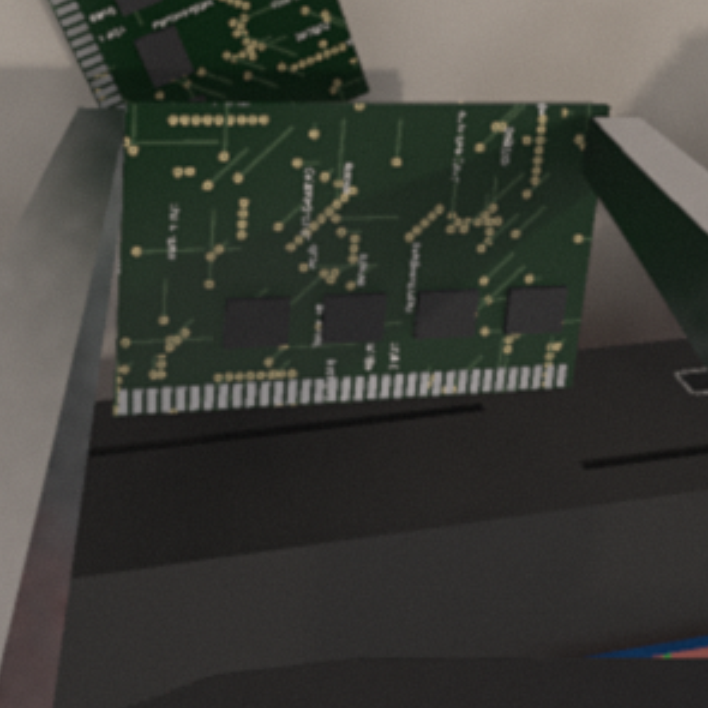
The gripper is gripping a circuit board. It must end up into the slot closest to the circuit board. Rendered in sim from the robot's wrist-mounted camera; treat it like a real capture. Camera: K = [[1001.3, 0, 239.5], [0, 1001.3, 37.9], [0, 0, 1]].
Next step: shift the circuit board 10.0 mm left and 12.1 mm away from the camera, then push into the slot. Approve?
No. Tilt the circuit board's rear end 8.8° towards the camera, pivoting on its leading end. Then make that move, and guide it straight in.

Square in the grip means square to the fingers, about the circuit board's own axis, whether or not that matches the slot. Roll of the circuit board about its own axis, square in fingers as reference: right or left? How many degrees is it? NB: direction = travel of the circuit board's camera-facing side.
Right, 9.8°

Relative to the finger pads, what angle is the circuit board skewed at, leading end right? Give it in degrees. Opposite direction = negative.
-1.7

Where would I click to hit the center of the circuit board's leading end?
(352, 398)

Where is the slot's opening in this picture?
(284, 429)

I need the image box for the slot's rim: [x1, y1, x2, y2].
[75, 403, 480, 458]

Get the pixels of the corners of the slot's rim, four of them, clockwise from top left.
(75, 449), (475, 403), (480, 411), (76, 458)

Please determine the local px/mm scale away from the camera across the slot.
4.3

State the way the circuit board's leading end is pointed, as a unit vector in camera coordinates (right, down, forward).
[-0.06, 0.98, 0.20]

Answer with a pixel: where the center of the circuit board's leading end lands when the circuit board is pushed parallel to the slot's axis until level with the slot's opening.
(343, 493)
